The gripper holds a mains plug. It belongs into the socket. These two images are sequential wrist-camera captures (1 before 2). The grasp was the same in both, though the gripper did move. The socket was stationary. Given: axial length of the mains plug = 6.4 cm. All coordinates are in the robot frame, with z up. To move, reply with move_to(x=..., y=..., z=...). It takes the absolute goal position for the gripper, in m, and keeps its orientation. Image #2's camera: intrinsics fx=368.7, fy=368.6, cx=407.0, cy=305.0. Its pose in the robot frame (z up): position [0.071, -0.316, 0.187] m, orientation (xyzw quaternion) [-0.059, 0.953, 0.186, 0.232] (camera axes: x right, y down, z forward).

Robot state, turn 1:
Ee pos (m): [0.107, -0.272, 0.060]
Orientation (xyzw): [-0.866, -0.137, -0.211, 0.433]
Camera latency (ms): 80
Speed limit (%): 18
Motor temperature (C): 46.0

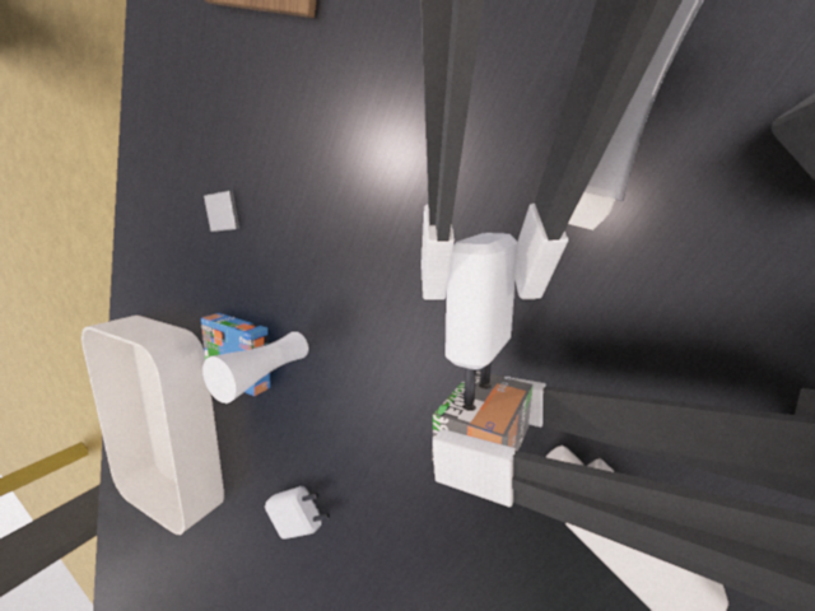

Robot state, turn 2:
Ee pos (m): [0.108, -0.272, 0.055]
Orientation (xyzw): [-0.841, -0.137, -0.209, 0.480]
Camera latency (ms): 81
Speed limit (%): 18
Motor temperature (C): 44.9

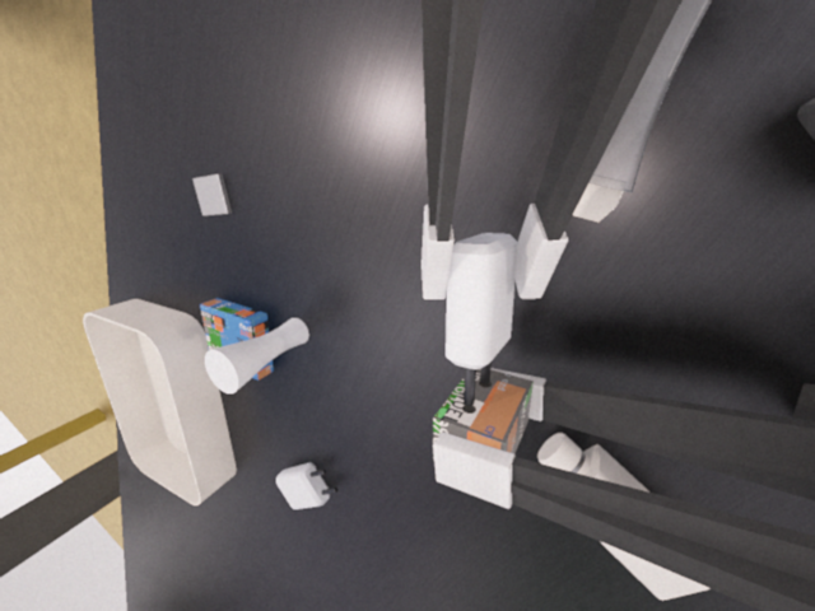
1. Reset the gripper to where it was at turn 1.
move_to(x=0.107, y=-0.272, z=0.060)
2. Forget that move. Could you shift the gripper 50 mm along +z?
move_to(x=0.108, y=-0.272, z=0.105)
